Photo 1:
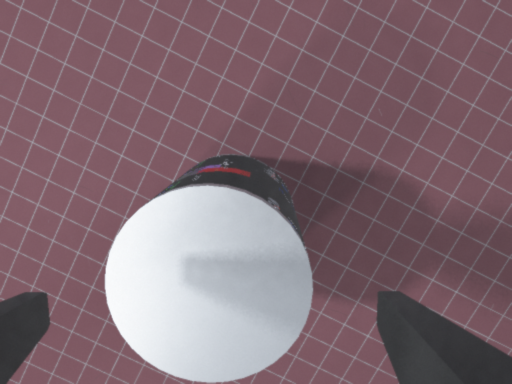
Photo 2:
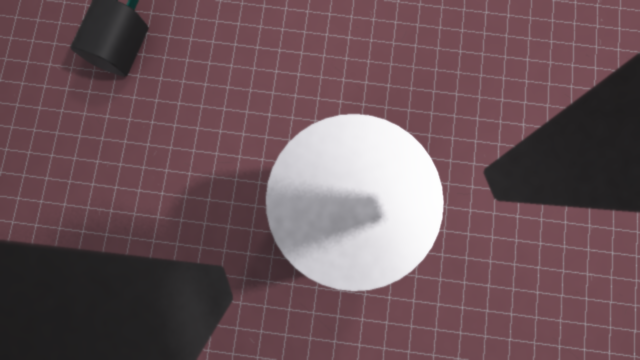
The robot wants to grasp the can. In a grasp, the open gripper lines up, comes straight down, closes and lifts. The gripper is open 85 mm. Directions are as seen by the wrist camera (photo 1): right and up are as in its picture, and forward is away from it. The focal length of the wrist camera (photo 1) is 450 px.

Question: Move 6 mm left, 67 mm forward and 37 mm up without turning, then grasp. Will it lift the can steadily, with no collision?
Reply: No.

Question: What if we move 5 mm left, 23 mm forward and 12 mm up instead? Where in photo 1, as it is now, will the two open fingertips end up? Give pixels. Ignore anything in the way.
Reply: (68, 251) and (342, 250)

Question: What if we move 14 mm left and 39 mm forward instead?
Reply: (60, 279) and (306, 278)
